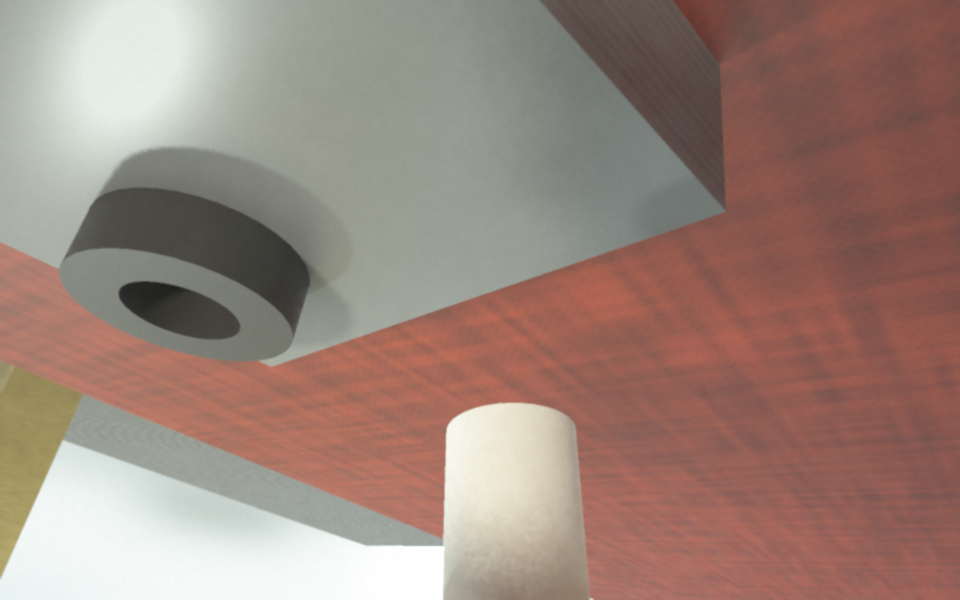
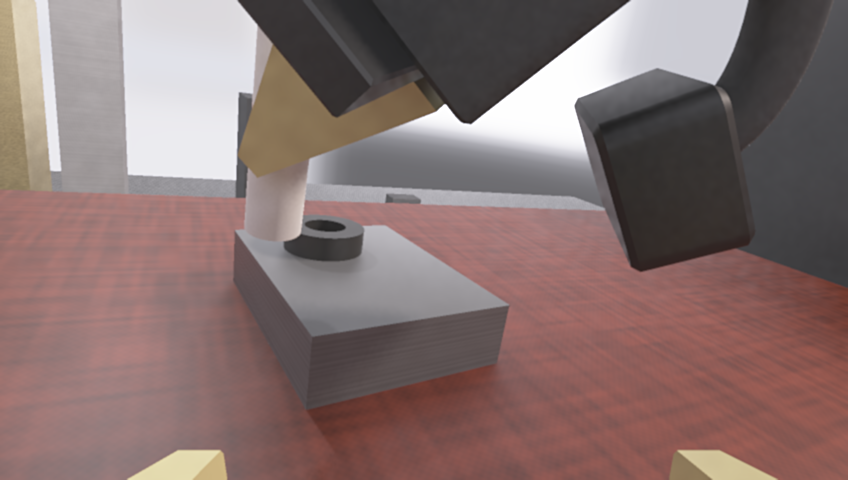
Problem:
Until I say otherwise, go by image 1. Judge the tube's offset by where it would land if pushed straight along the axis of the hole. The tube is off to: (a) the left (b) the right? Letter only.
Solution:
b

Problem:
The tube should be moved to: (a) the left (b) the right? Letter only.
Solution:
a

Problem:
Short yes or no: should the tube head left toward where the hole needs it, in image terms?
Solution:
Yes

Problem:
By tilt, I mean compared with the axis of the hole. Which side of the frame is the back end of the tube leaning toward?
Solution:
Right

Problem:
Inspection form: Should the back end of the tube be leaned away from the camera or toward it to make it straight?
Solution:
The back end should be leaned 8° away from the camera.

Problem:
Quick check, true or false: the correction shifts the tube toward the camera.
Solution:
False
